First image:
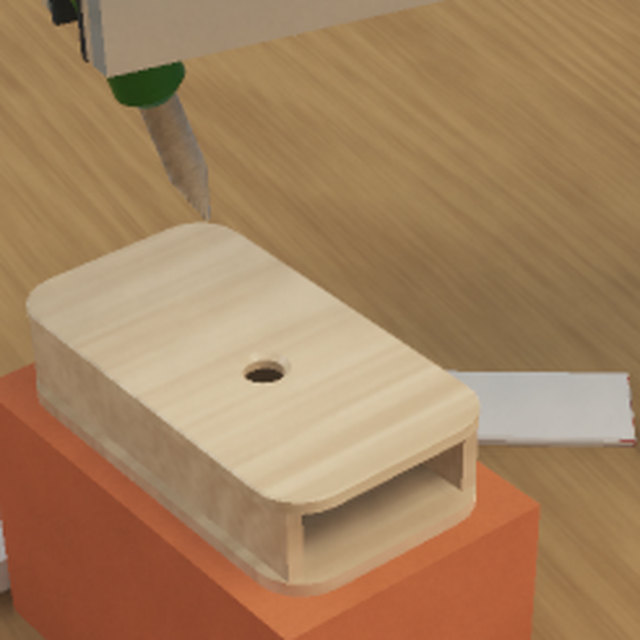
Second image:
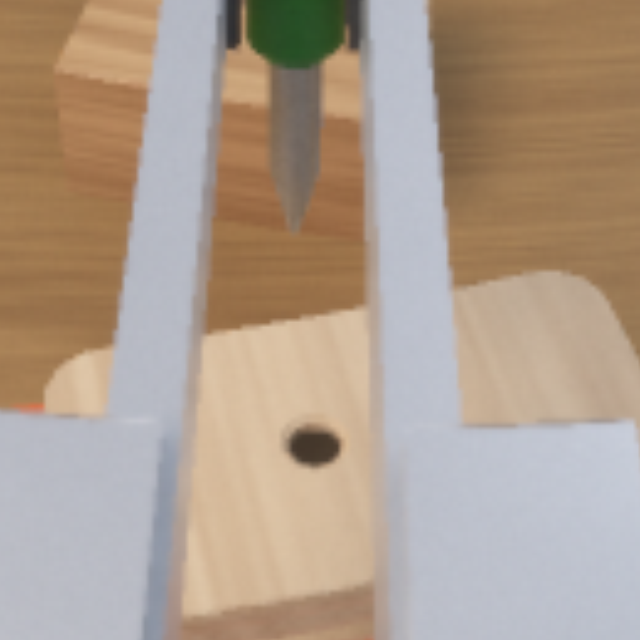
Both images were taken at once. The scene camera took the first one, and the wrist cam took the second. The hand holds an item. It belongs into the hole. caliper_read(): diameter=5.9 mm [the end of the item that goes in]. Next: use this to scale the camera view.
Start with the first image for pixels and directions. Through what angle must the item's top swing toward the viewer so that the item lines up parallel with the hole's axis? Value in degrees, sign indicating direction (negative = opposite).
-8
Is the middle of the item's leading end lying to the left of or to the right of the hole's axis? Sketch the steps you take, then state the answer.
Tip at (208, 218), hole at (264, 367)
Gap along the axis ≈ 31.8 mm
Pushed straight in, it lands at (218, 392)
Its miss has a component of 47.0 px to the left
Scale that way ≈ 6.17 px/mm
Offset = 47.0 / 6.17 = 7.6 mm
=> left
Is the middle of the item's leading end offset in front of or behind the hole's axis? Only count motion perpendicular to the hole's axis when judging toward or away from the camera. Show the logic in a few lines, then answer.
The first image: tip at (208, 218), hole at (264, 367)
The second image: tip at (294, 233), hole at (315, 440)
Let g be the gap along the axis, d the offset away from the first image's camera, and s the offset to the right in the first image
s ≈ -7.6 mm
In the first image it looks 22.4 mm out along the axis: 0.82 g + 0.57 d + 0.01 s = 22.4
In the second image it looks -3.7 mm across the axis (right is positive): 0.95 d - 0.33 s = -3.7
Solving: g = 32.0 mm, d = -6.5 mm
=> in front
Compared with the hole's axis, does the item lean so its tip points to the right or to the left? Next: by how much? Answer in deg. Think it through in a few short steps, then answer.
Tip at (208, 218)
20 mm back along its center line: (162, 113)
If it were straight, that would be at (200, 97)
The difference has a component of 38.6 px to the left
At about 6.95 px/mm, that's 38.6 / 6.95 = 5.6 mm
Its top leans asin(5.6 / 20) = 16° that way, so its tip points to the right
=> 16° right
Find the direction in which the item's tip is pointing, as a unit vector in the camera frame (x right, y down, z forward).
[0.29, 0.60, 0.74]
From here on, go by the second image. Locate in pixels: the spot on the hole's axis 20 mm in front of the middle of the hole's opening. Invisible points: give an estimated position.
(319, 354)
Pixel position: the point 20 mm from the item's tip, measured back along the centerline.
(295, 84)
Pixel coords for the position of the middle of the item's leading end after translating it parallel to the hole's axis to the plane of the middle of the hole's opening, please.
(289, 382)
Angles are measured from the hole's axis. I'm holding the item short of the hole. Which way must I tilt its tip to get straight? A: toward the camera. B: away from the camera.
B
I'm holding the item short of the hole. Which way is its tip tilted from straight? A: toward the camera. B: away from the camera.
A
